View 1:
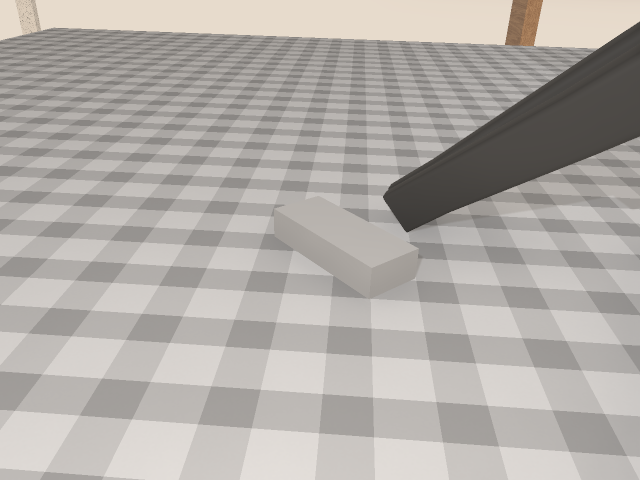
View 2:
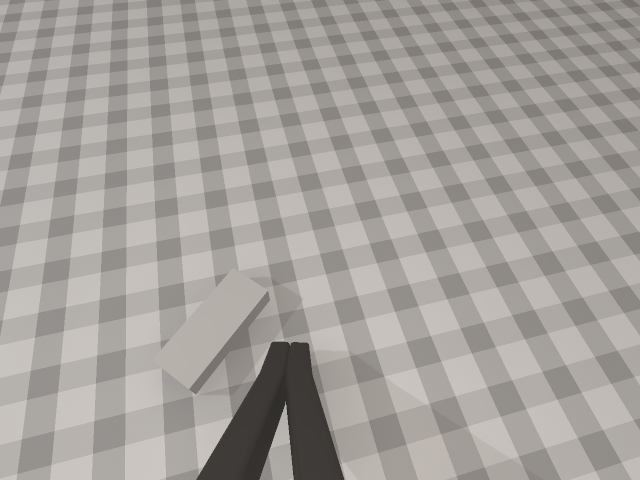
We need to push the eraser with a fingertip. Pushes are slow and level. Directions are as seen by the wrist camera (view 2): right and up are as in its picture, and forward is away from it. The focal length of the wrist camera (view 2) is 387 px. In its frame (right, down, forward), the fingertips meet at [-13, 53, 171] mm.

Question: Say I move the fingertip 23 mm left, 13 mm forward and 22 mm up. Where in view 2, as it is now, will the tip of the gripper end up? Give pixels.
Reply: [242, 304]

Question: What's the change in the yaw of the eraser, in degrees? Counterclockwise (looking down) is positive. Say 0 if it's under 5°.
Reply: 27
